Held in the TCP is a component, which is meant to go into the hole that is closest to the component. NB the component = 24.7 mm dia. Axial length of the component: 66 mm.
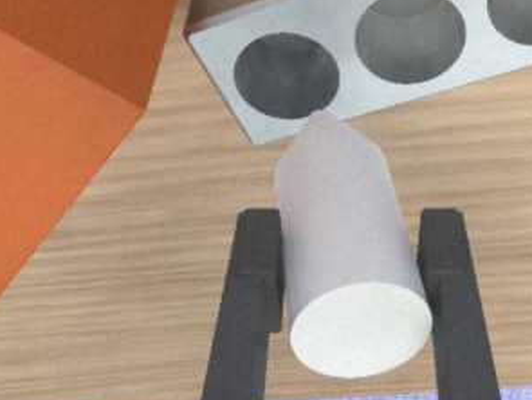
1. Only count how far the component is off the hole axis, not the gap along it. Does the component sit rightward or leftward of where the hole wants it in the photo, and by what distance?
Rightward, 9 mm

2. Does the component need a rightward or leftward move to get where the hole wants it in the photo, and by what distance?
Leftward, 9 mm

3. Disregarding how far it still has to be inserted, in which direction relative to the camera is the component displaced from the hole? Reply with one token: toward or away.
away

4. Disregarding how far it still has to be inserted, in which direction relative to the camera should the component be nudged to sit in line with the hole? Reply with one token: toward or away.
toward

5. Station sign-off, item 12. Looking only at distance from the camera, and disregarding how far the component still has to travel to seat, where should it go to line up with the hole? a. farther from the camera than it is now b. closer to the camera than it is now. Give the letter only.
b

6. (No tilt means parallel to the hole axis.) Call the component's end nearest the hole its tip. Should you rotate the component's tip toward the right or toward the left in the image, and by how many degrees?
Toward the right, 7°

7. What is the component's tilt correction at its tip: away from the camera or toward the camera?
The tip needs 7° toward the camera.
